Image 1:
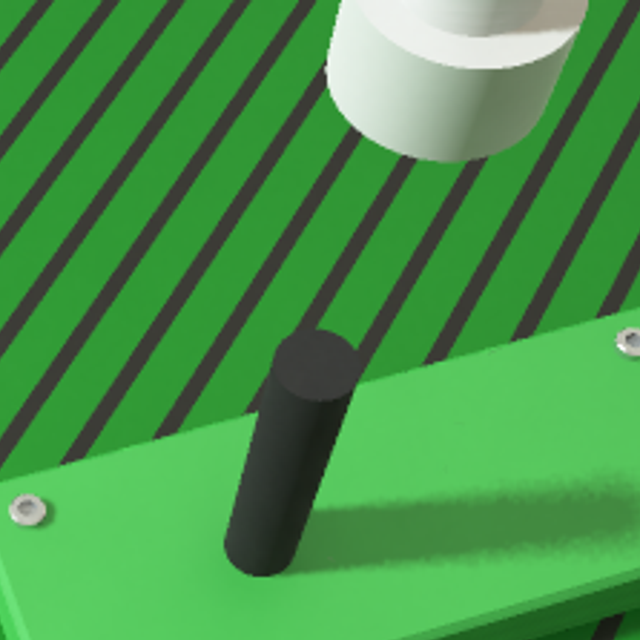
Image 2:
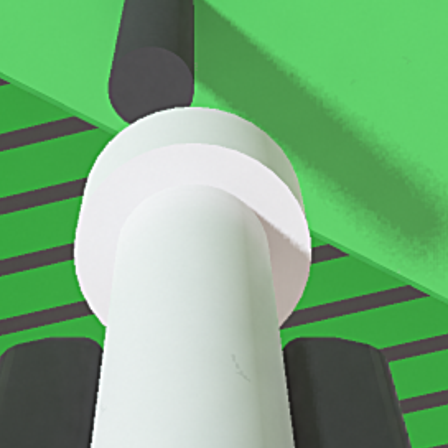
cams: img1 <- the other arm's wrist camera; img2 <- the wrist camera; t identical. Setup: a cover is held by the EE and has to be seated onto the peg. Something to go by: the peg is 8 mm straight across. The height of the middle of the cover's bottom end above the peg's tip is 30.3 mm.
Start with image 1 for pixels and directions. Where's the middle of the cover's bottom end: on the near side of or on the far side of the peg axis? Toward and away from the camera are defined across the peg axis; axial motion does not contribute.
Far side
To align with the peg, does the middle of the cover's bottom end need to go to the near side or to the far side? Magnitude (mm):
Near side, 3 mm
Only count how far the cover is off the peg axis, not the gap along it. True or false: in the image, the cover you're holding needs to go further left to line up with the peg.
True
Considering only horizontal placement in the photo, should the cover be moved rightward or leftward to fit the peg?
It should be moved leftward.
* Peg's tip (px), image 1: (316, 364)
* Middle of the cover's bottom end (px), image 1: (435, 80)
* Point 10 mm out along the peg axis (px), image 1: (339, 292)
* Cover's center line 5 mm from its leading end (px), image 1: (455, 23)
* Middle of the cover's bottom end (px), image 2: (192, 210)
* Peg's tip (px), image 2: (151, 88)
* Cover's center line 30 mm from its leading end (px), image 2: (192, 412)
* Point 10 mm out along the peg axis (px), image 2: (147, 121)
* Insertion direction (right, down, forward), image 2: [0.00, -0.36, 0.93]
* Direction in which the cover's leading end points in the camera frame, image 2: [0.00, -0.36, 0.93]
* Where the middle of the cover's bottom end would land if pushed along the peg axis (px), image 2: (192, 93)
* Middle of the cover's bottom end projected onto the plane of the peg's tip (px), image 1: (346, 341)
